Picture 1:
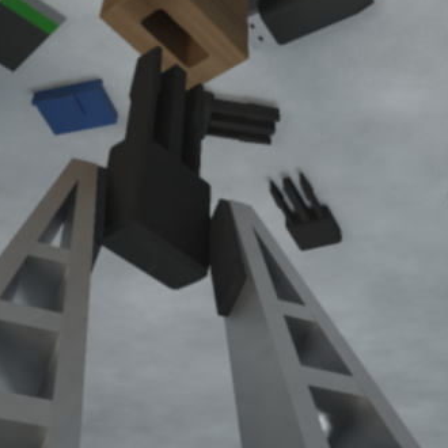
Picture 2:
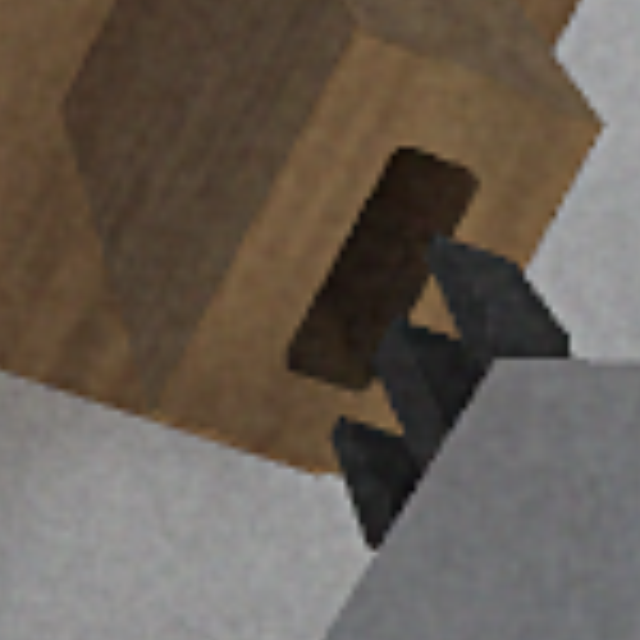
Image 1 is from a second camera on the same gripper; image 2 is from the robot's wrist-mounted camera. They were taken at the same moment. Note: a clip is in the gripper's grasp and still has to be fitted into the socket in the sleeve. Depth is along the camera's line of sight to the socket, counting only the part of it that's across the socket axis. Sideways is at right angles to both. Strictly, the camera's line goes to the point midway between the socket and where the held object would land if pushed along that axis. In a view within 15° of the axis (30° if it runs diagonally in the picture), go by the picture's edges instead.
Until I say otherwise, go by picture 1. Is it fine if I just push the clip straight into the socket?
Yes. It's lined up and straight, so guide it straight in.
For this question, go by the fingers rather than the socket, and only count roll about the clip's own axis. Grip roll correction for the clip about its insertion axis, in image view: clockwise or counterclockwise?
counterclockwise
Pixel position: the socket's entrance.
(175, 39)
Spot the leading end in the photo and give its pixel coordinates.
(171, 73)
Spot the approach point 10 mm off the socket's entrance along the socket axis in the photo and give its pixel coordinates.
(172, 68)
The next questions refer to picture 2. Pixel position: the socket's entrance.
(381, 270)
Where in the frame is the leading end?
(423, 349)
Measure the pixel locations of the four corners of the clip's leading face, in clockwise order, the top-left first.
(434, 232), (517, 261), (412, 464), (328, 438)
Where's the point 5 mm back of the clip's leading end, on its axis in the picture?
(441, 386)
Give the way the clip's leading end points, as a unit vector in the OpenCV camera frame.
[-0.32, -0.28, 0.91]
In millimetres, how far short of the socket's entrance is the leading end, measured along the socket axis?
11.3 mm
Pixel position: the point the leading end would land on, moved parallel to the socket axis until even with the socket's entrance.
(384, 271)
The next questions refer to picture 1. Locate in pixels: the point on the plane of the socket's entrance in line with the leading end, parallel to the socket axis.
(174, 39)
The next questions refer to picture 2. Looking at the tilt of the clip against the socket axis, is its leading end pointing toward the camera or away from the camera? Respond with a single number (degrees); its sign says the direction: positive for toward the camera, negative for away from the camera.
0
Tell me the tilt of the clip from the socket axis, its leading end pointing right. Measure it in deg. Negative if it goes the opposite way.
0
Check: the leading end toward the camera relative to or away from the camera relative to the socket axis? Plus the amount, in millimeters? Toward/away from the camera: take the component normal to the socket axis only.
Away, 0.2 mm
